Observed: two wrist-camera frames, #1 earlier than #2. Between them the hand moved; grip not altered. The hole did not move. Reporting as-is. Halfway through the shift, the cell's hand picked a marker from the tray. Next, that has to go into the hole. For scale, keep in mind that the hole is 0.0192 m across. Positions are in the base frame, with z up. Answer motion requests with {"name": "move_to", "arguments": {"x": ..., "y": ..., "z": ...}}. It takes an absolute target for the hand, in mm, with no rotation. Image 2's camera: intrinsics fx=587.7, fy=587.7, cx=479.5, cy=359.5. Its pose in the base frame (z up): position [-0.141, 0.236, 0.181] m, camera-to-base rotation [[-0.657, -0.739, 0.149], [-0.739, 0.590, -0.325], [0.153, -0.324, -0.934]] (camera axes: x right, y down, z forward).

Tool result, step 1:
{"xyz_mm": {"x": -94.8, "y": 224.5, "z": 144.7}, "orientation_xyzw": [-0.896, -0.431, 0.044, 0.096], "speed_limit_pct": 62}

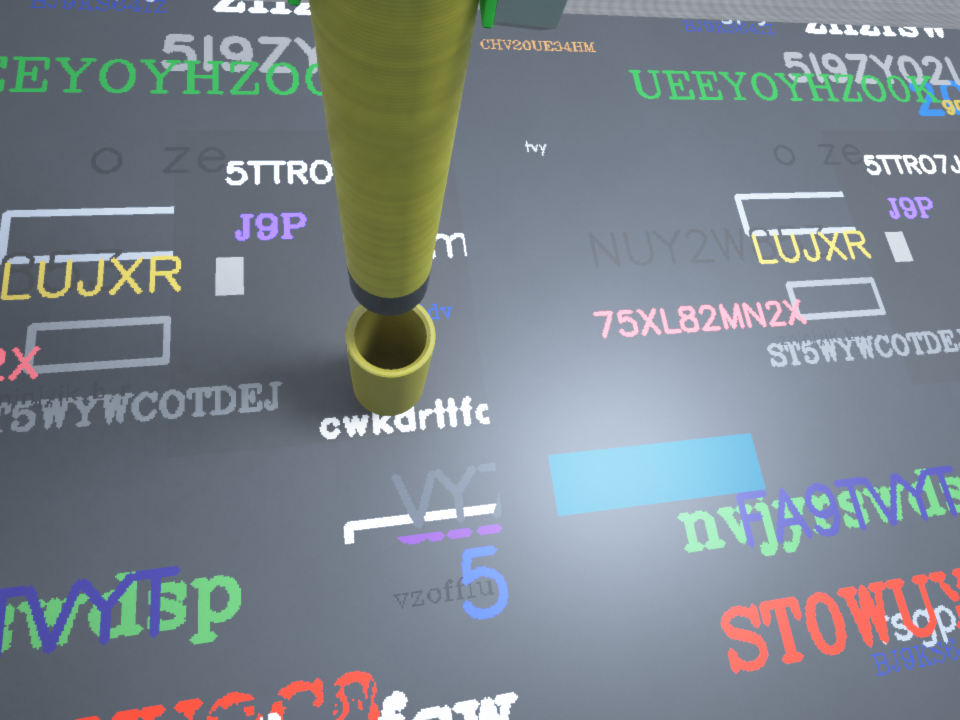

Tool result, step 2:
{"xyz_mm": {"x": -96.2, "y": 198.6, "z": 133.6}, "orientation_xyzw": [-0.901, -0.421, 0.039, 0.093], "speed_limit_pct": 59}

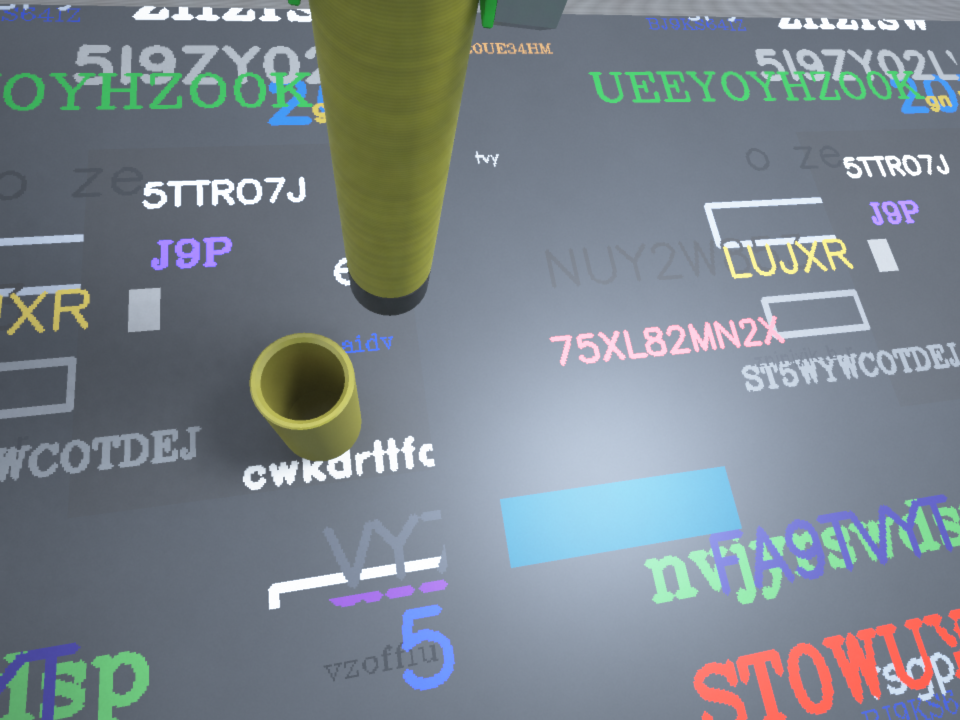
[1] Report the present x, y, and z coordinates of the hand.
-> {"x": -96.2, "y": 198.6, "z": 133.6}
